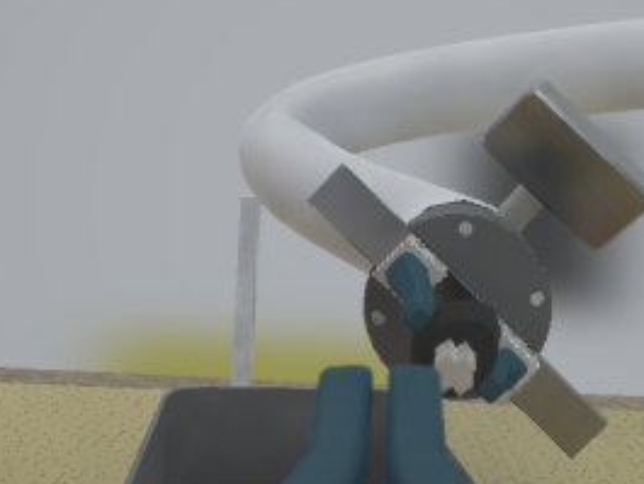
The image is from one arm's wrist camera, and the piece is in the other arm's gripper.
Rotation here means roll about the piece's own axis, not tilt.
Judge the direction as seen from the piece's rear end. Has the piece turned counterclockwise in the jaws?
yes
